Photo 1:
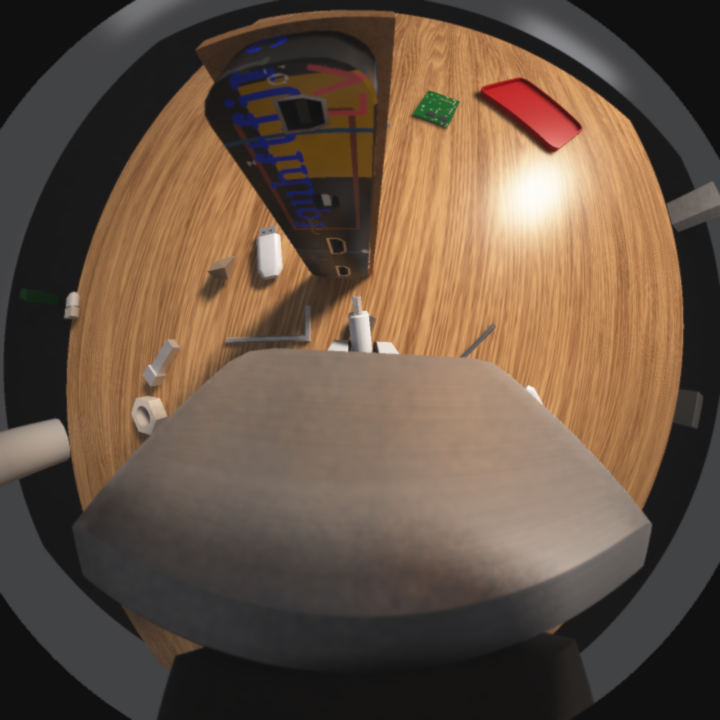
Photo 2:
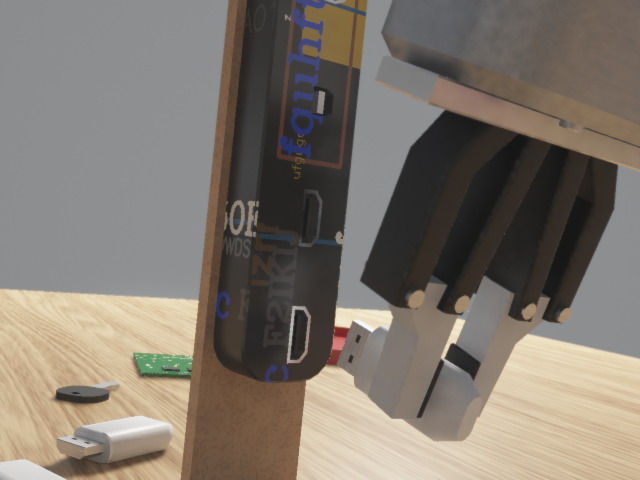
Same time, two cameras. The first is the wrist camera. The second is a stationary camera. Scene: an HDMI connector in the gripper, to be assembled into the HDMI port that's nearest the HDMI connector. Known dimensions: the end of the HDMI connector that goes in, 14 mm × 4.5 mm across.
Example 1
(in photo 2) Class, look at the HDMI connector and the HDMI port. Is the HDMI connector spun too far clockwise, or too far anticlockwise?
clockwise

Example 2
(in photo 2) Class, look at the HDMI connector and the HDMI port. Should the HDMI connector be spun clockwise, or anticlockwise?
anticlockwise

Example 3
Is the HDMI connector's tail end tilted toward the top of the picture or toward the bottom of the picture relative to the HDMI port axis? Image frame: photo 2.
Down

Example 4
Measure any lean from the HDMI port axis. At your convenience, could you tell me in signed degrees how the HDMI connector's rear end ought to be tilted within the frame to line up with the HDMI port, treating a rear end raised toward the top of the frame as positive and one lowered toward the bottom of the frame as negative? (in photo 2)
+14.7°

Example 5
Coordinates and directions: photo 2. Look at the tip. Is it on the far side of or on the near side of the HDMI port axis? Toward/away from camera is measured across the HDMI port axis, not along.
Far side

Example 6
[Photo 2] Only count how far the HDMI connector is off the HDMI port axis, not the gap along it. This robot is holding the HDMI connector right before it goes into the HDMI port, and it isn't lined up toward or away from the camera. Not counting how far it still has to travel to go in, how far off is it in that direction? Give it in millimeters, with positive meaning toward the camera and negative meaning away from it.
-7 mm

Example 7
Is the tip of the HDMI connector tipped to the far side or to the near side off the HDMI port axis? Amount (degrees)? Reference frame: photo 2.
Near side, 11.9°

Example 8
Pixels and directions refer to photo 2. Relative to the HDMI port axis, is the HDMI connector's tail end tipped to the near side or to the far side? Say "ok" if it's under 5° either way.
Far side
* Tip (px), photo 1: (356, 296)
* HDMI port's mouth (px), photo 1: (343, 271)
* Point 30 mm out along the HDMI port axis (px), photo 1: (340, 326)
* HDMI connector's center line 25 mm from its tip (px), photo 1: (361, 342)
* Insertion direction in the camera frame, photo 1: [0.05, -1.00, -0.03]
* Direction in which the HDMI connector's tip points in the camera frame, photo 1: [-0.11, -0.94, -0.31]
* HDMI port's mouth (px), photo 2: (299, 334)
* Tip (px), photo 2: (349, 342)
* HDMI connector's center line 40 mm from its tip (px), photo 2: (458, 412)
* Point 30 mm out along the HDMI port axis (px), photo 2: (366, 352)
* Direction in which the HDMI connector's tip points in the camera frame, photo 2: [-0.66, -0.36, 0.66]
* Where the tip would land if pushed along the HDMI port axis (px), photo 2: (319, 334)
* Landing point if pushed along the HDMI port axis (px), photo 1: (357, 271)

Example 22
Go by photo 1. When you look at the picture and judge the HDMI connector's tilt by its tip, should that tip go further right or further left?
The tip should go further right.

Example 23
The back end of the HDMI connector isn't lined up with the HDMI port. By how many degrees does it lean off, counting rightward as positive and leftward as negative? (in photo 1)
+9.5°
